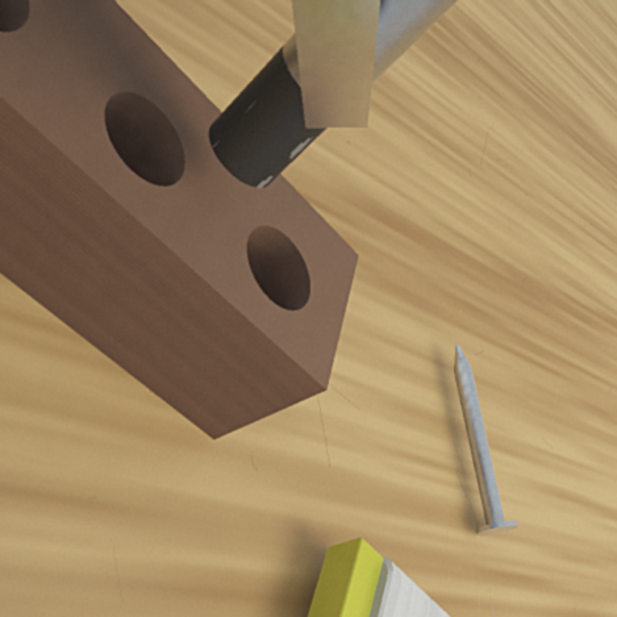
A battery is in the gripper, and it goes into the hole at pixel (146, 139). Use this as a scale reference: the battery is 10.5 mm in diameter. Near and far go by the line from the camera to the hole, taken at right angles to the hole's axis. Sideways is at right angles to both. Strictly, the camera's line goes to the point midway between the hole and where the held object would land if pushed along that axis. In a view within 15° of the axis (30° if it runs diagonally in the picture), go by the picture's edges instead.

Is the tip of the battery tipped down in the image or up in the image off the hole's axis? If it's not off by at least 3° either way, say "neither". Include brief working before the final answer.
Tip at (239, 156)
20 mm back along its center line: (342, 49)
If it were straight, that would be at (355, 76)
The difference has a component of 29.2 px up in the image
At about 8.91 px/mm, that's 29.2 / 8.91 = 3.3 mm
Its back end leans asin(3.3 / 20) = 9° that way, so its tip points down in the image
=> Down
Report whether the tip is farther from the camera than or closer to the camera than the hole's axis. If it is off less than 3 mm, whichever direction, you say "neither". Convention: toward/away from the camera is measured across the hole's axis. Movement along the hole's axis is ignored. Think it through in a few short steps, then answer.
Tip at (239, 156), hole at (146, 139)
Gap along the axis ≈ 7.3 mm
Pushed straight in, it lands at (202, 181)
Its miss has a component of 21.7 px farther from the camera
Scale that way ≈ 4.56 px/mm
Offset = 21.7 / 4.56 = 4.8 mm
=> Farther
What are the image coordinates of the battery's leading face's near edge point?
(223, 168)
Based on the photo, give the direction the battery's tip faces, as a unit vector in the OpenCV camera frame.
[-0.66, 0.43, 0.61]
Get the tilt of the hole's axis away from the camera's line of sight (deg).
52
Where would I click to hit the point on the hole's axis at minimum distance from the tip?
(183, 110)
